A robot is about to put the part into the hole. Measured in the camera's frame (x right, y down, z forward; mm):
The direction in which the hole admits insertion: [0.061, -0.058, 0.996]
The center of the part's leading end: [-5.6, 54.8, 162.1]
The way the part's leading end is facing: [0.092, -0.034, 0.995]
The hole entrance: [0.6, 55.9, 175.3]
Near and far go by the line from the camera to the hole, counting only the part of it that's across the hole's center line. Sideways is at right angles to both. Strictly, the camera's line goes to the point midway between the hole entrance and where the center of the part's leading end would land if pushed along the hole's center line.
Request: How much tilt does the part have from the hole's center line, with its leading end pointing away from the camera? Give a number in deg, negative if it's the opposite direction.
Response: 1.0
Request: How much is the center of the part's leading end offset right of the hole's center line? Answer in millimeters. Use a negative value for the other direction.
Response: -5.6
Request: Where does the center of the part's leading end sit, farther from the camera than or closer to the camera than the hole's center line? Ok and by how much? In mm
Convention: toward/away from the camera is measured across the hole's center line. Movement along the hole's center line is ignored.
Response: 0.7 mm closer
